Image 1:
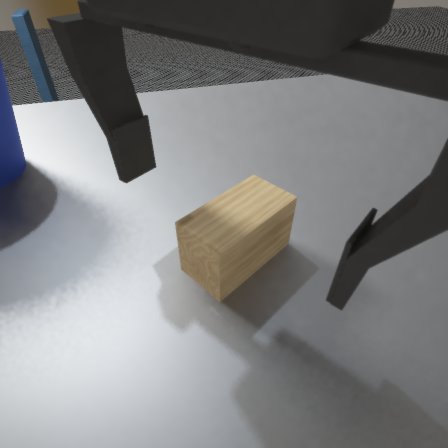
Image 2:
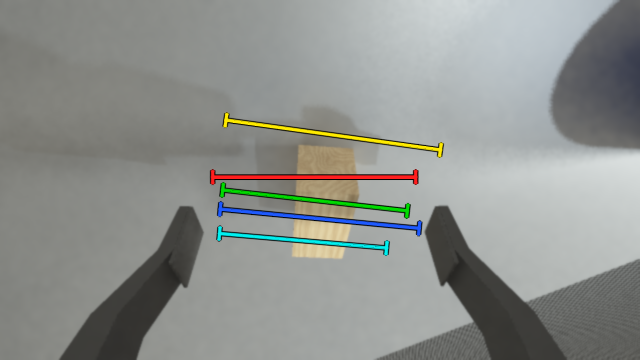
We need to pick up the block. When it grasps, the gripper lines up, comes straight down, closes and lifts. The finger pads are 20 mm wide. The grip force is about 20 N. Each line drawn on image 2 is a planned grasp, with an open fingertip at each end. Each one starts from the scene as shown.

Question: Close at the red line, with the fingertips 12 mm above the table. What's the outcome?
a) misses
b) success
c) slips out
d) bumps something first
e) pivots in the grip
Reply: b

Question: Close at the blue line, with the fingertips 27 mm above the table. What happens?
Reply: It's held firmly, and lifts cleanly.

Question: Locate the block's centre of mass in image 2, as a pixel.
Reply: [321, 204]

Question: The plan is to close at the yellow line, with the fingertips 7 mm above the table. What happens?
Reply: The fingers miss it, and close on air.

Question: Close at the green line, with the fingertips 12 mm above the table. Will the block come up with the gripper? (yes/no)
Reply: yes
